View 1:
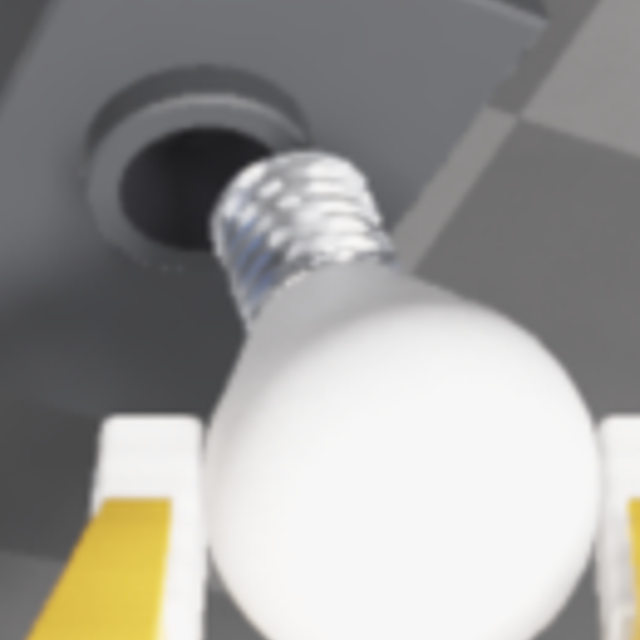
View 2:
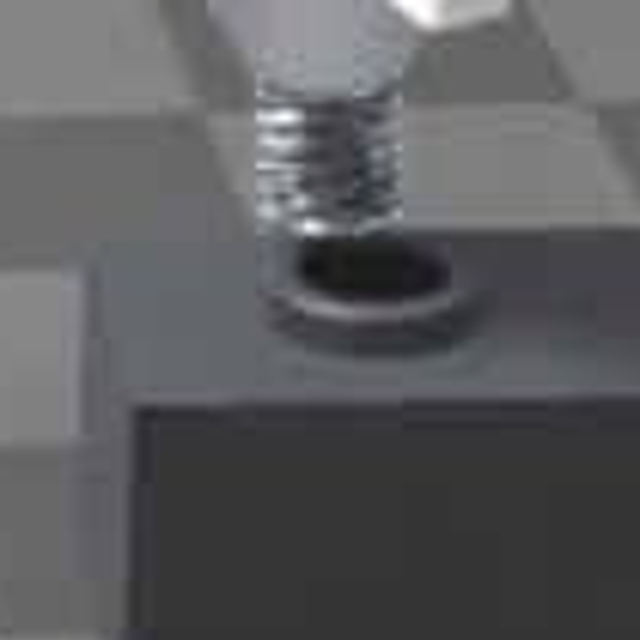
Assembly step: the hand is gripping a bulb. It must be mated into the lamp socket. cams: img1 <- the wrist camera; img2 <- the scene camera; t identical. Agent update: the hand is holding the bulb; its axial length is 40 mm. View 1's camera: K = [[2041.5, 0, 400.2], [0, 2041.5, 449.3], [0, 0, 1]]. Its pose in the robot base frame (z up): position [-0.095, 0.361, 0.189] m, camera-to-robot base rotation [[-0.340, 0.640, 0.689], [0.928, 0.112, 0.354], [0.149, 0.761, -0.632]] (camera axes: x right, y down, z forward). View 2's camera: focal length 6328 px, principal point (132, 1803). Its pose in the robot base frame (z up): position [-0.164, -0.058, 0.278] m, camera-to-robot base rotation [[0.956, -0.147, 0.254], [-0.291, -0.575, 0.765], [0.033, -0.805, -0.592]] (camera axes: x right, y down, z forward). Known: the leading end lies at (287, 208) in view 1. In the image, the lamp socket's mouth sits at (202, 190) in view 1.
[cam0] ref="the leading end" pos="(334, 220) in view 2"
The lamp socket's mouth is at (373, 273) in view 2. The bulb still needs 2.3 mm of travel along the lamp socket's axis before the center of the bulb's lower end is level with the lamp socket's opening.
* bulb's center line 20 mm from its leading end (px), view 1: (367, 406)
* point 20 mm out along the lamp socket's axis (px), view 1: (228, 390)
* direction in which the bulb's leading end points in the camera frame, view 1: [-0.31, -0.74, 0.60]
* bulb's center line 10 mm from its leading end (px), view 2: (329, 97)
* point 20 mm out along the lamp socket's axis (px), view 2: (387, 34)
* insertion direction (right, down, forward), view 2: [-0.03, 0.81, 0.59]
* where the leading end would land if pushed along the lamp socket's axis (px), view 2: (332, 247)
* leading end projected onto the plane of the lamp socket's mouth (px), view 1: (283, 187)

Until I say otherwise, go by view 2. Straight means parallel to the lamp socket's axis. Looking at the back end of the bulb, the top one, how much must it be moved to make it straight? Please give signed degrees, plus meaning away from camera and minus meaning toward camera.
-7.8°

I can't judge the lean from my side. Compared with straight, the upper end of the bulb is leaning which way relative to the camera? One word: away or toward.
away

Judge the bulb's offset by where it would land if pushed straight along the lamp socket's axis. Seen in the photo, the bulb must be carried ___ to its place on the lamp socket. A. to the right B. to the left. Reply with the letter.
A

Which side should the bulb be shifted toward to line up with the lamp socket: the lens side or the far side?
the lens side

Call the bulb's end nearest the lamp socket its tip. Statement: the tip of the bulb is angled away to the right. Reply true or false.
true

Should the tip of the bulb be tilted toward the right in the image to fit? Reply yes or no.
no
